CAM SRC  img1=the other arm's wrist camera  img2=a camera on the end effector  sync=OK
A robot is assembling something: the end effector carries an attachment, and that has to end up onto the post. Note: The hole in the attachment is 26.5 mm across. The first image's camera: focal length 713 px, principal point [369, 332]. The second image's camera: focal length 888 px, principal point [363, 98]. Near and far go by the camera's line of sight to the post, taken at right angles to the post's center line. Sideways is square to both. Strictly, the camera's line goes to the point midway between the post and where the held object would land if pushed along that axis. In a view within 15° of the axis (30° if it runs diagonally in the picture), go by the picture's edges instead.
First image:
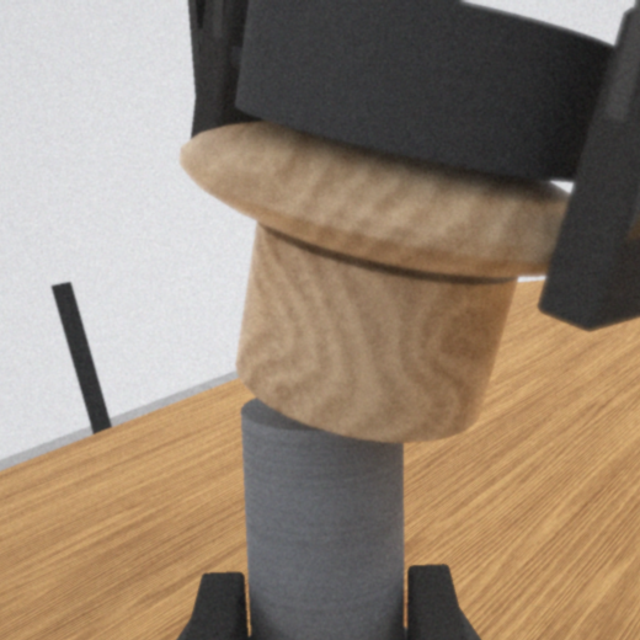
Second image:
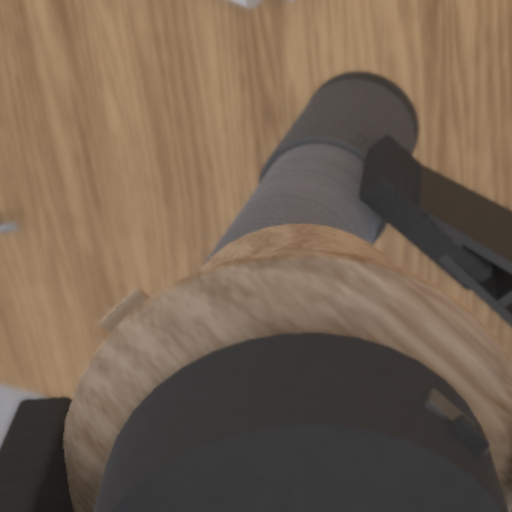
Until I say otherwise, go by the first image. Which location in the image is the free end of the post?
[322, 406]
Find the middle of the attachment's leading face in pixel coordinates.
[359, 380]
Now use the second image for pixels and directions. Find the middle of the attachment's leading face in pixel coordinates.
[298, 328]
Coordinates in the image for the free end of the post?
[264, 311]
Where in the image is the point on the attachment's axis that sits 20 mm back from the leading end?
[299, 414]
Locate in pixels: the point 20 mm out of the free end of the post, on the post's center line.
[222, 390]
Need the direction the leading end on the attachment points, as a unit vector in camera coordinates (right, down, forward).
[-0.08, -0.33, 0.94]
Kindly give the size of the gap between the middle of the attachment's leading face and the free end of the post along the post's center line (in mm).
5.0 mm
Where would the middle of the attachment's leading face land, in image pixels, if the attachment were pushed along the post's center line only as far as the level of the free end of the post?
[306, 310]
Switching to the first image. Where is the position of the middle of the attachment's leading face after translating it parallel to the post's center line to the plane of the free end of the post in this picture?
[360, 412]
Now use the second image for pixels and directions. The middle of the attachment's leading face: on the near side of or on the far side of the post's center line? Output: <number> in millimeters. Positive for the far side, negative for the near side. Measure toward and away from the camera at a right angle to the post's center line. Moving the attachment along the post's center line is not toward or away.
-3.7
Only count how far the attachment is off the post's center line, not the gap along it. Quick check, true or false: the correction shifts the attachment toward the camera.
False
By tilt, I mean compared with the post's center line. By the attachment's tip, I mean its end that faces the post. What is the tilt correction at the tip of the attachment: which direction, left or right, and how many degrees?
Right, 14°
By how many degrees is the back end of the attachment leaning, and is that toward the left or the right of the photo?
14°, toward the right.
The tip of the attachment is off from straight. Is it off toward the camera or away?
away
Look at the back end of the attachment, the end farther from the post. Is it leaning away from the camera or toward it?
Toward it
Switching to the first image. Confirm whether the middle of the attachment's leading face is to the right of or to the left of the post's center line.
right
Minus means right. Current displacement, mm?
-5.6 mm
